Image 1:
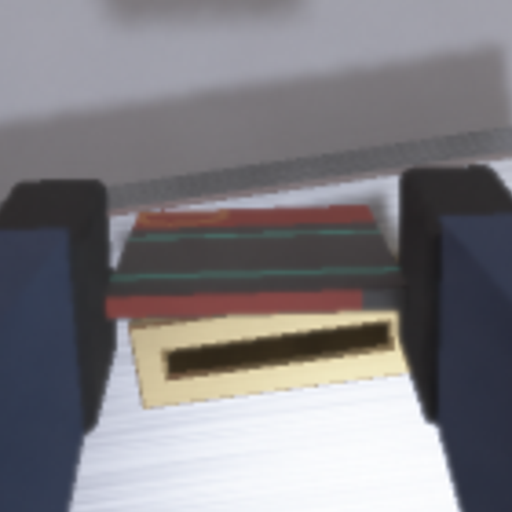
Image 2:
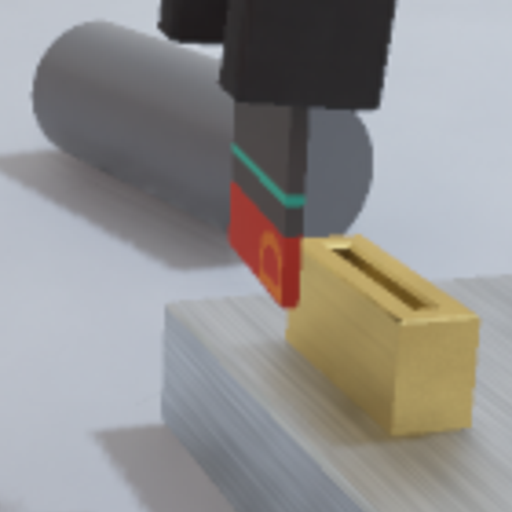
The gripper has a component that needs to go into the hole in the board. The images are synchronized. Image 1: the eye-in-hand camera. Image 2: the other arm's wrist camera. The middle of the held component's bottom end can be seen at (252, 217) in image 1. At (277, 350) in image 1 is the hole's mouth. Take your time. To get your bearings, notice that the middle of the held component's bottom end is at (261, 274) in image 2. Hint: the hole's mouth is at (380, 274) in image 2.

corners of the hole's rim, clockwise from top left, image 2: (329, 245), (348, 243), (436, 306), (415, 308)
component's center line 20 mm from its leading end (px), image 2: (269, 108)
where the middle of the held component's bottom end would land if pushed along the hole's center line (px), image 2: (261, 284)
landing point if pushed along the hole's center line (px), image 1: (252, 215)
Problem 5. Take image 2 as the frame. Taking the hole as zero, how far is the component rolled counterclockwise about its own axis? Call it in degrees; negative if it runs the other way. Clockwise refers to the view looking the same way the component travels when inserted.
-6.6
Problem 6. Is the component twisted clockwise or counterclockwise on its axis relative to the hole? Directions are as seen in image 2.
clockwise
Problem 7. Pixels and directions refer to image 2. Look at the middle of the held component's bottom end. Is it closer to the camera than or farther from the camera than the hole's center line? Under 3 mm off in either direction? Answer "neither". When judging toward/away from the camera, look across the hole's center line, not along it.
closer
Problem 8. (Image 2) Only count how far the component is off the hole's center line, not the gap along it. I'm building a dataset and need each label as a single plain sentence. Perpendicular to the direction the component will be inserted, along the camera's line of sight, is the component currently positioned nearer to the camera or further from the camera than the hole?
It is positioned nearer to the camera.
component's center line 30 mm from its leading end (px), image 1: (255, 296)
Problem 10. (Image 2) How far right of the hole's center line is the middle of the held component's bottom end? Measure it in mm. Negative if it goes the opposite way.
-14
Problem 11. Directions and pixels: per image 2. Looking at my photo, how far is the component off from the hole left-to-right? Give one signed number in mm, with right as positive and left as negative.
-14 mm
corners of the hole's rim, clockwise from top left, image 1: (165, 354), (387, 324), (390, 346), (169, 376)
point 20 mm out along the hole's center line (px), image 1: (282, 419)
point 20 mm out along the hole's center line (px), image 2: (391, 111)
